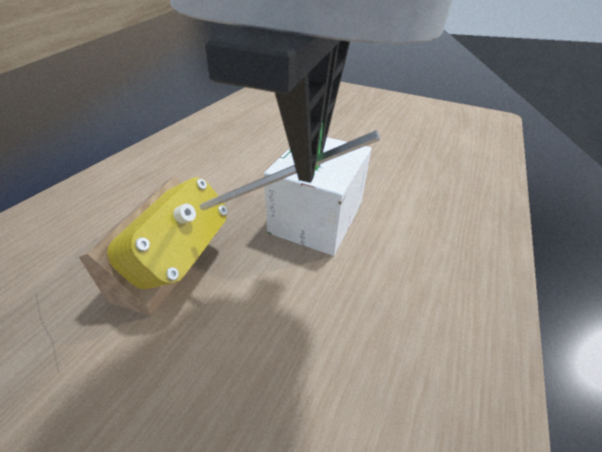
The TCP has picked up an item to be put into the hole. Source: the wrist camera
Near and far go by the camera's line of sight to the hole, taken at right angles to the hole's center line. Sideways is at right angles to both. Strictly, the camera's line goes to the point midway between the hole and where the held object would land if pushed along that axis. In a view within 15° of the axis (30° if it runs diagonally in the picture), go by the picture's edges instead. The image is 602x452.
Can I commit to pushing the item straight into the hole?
Yes. It's lined up and straight, so guide it straight in.

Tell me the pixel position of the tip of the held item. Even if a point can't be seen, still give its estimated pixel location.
(202, 207)

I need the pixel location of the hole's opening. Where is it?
(188, 212)

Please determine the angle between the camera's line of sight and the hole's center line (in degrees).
40°

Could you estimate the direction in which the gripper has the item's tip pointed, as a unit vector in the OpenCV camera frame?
[-0.82, 0.24, 0.53]

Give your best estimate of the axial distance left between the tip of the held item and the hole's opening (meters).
0.0098 m

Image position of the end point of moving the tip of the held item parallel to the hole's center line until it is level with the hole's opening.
(188, 212)

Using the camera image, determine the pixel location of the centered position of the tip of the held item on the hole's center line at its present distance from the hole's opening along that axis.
(201, 206)
